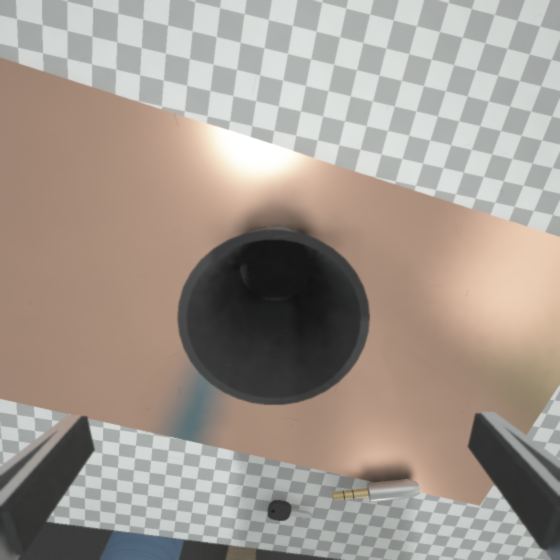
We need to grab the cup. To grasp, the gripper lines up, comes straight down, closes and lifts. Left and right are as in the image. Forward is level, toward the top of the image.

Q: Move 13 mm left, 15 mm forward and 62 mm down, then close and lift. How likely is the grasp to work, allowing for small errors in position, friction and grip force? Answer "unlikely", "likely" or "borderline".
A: likely

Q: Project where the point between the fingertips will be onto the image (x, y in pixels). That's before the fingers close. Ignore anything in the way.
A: [251, 301]

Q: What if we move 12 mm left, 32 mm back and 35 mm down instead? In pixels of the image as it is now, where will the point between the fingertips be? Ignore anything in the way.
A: [251, 429]

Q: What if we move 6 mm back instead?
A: [282, 447]
